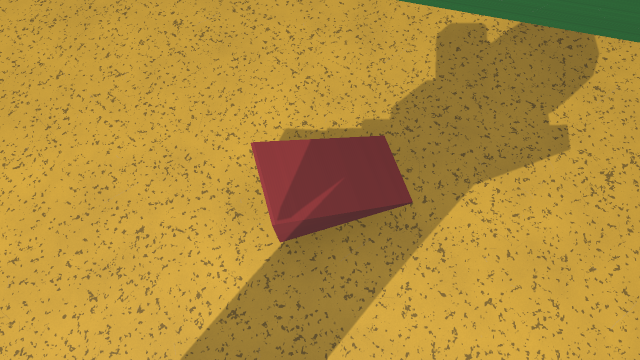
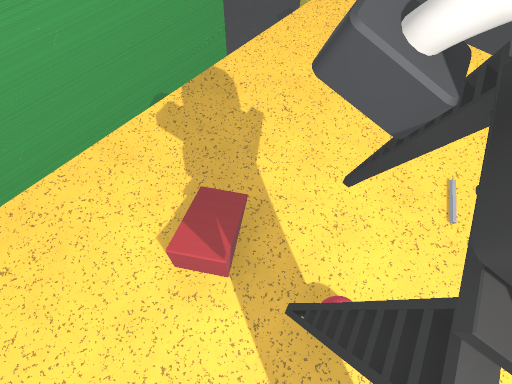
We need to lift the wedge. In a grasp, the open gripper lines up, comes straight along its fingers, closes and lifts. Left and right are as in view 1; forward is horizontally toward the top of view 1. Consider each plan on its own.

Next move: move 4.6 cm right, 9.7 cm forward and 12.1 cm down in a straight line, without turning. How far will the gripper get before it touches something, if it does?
About 11.9 cm

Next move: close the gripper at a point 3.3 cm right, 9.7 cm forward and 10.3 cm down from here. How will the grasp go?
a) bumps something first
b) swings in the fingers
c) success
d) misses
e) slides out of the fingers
a

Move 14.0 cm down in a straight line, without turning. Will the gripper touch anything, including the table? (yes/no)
yes
